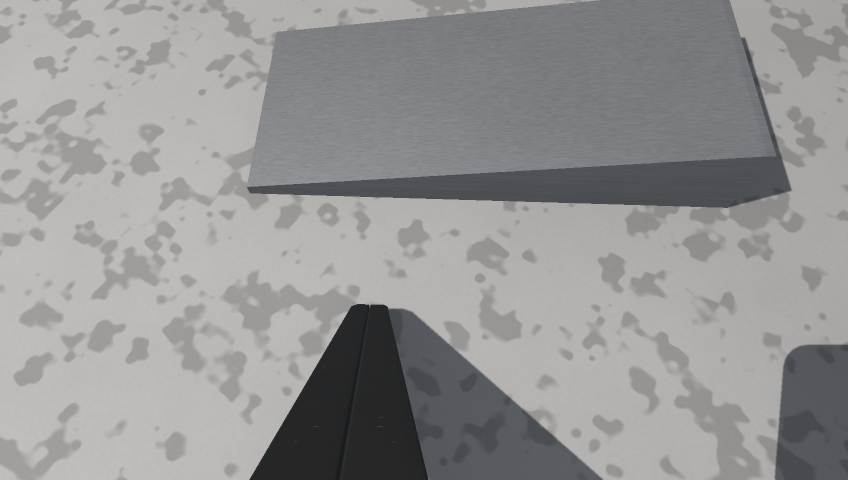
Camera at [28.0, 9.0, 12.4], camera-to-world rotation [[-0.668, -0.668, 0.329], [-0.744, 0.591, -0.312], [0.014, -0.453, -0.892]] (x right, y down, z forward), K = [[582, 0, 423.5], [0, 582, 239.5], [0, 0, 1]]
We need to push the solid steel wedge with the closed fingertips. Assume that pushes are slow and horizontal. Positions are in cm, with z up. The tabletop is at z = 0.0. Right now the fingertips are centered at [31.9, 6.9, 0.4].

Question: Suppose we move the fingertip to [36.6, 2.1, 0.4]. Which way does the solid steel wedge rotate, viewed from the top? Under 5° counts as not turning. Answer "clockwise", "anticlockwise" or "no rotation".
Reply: clockwise

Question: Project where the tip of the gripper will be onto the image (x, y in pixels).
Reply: [398, 75]

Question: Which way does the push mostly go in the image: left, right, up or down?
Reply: up
